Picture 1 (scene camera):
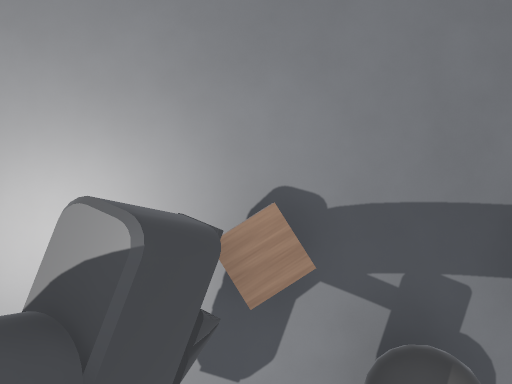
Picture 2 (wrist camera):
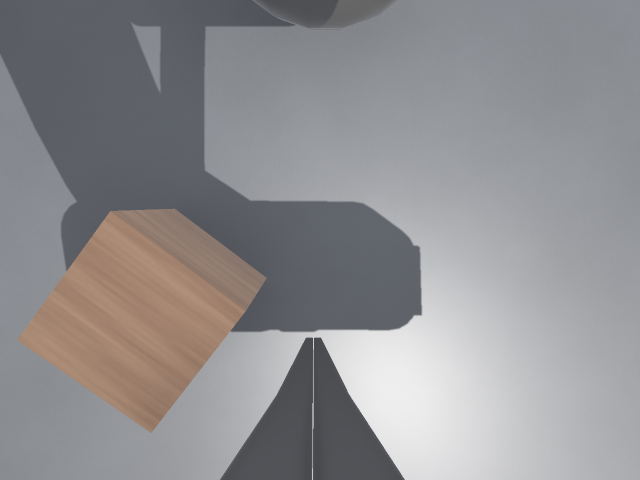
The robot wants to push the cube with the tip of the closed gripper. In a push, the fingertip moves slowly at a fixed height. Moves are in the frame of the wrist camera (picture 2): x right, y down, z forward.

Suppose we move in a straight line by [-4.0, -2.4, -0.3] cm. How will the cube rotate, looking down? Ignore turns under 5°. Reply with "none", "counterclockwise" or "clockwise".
counterclockwise

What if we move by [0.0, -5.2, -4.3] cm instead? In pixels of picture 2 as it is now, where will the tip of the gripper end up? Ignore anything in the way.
[309, 166]

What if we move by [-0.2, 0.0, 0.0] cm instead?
[307, 351]

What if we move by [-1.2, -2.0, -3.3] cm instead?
[261, 309]
